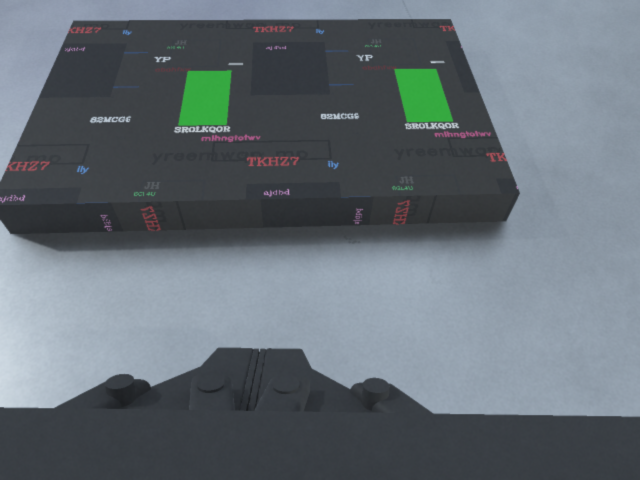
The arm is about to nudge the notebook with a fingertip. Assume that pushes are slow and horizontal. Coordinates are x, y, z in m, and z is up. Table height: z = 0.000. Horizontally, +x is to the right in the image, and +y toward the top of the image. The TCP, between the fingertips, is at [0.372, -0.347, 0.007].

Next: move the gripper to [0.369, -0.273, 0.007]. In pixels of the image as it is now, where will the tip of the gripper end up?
[265, 133]

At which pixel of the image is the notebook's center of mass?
[265, 109]

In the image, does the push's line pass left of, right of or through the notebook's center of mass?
Through it

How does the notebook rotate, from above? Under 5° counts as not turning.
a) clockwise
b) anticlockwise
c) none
c
